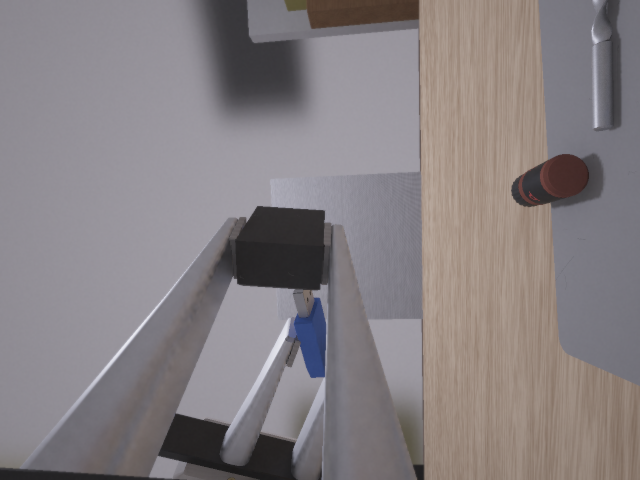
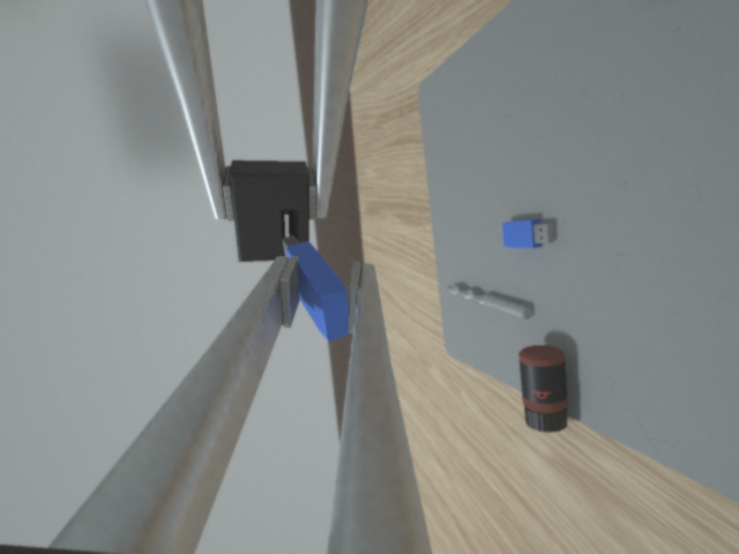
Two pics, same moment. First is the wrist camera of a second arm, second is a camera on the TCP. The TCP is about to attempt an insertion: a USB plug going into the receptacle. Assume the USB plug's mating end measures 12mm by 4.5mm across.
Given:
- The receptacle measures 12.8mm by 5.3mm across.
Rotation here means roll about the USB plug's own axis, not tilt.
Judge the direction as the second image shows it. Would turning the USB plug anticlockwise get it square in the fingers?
no
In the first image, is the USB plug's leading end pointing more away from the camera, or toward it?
toward
